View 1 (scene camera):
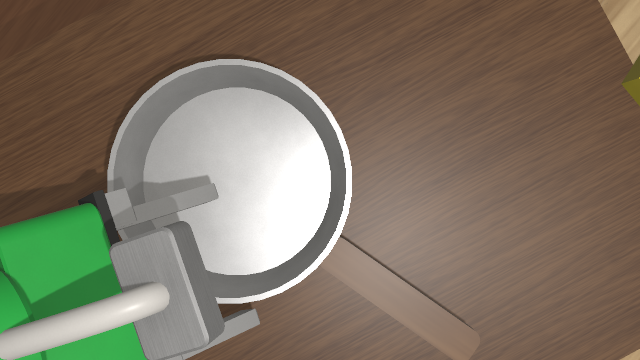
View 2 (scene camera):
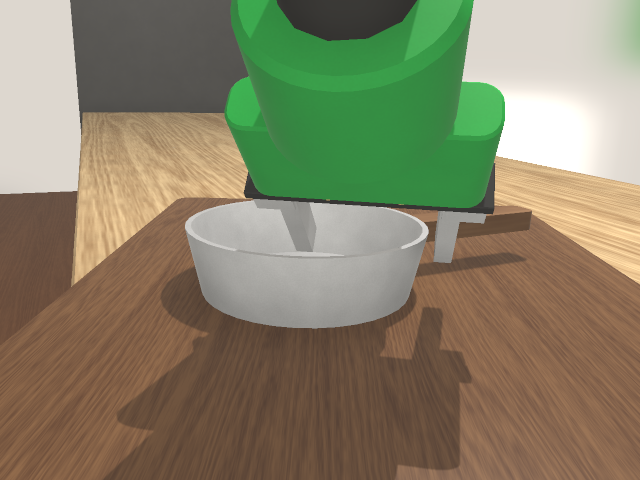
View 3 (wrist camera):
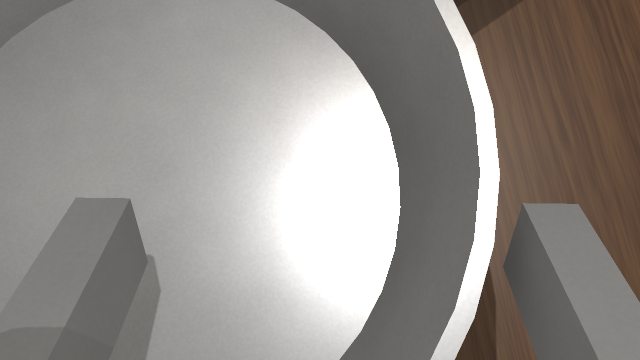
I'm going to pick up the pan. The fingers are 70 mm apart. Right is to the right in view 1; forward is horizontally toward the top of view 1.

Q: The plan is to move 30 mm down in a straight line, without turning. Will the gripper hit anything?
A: Yes
